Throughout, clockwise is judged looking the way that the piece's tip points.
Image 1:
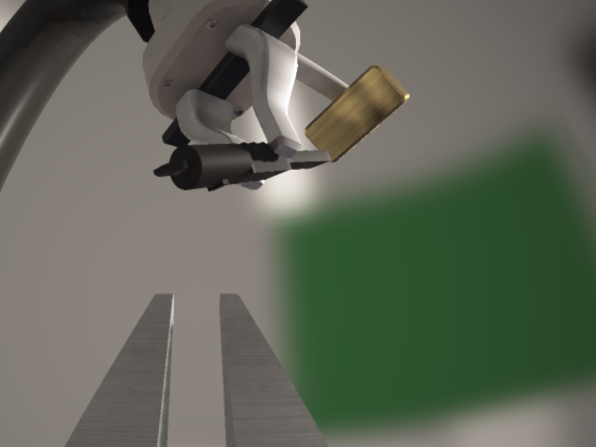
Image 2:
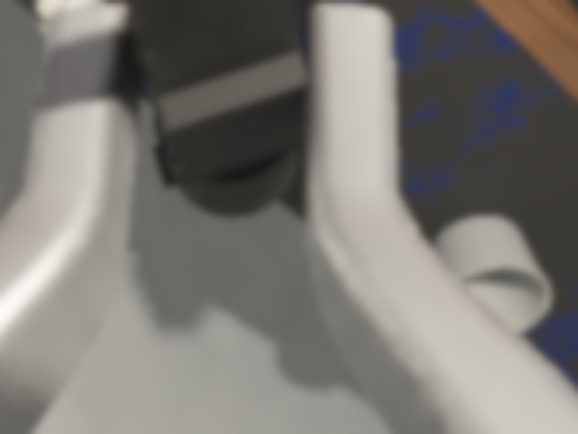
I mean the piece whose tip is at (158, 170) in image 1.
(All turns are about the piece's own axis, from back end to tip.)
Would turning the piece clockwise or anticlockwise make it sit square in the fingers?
Clockwise

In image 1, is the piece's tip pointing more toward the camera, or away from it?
Toward
